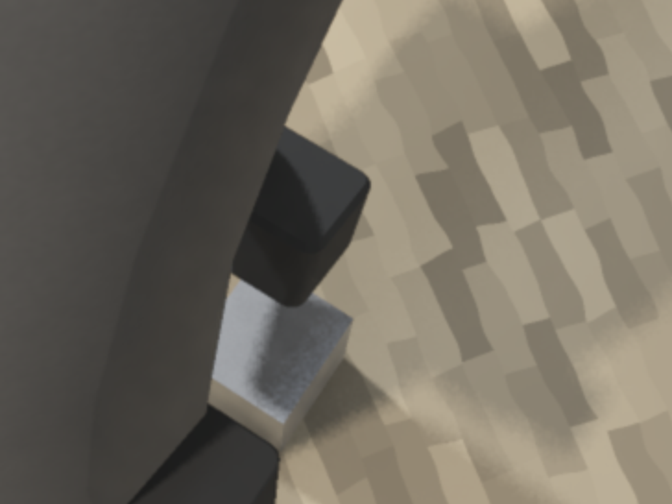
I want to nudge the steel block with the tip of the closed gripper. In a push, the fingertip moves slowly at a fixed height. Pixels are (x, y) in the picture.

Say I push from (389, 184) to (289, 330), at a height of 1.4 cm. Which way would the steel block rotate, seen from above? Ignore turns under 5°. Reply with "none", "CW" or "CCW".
none
